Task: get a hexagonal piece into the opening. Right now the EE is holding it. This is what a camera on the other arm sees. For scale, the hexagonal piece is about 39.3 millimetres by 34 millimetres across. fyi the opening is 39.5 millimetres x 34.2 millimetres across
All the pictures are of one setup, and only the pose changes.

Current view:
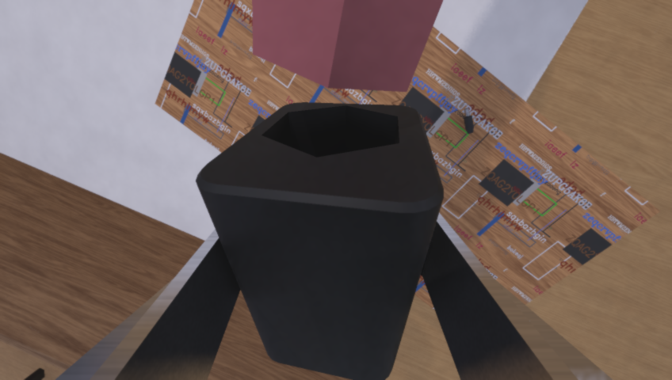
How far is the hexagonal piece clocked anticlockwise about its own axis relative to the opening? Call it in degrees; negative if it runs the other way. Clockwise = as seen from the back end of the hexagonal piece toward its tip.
+8
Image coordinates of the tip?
(334, 62)

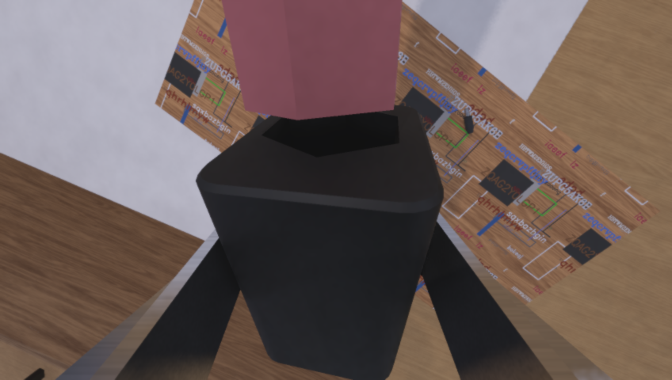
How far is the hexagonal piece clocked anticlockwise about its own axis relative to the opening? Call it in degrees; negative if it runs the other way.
-2
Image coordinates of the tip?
(325, 103)

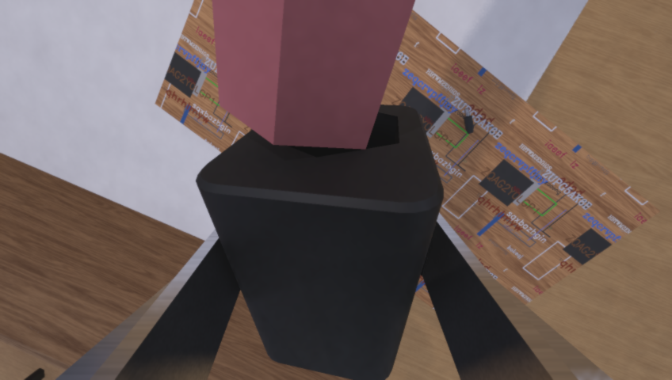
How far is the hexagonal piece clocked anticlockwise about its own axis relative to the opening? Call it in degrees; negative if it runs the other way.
-1
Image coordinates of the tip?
(305, 113)

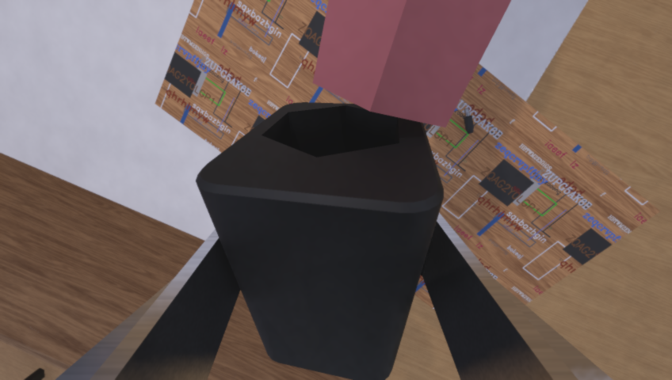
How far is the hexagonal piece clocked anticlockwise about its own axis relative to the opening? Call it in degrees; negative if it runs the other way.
-7
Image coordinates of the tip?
(381, 99)

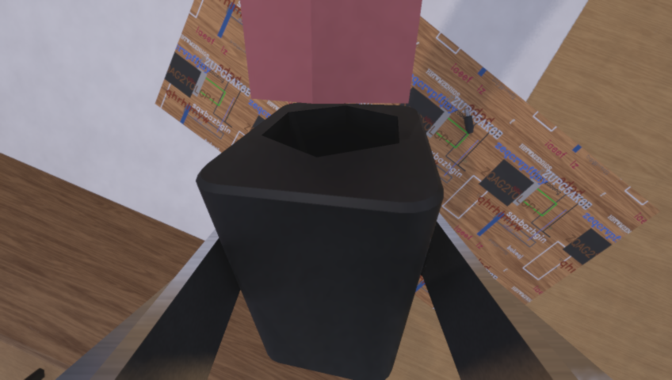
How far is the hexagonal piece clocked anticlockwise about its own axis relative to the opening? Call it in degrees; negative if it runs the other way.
0
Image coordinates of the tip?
(334, 98)

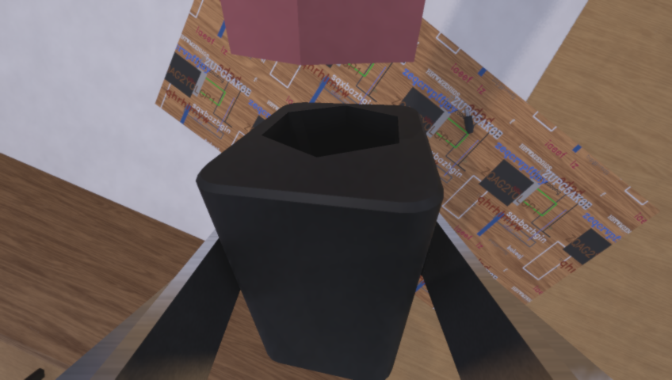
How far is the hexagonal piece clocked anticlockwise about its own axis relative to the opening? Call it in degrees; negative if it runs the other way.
0
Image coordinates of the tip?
(328, 52)

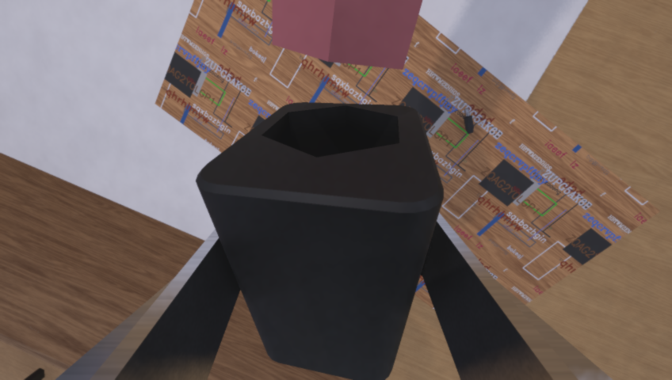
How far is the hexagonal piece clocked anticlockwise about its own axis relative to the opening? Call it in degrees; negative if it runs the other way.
0
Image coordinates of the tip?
(342, 53)
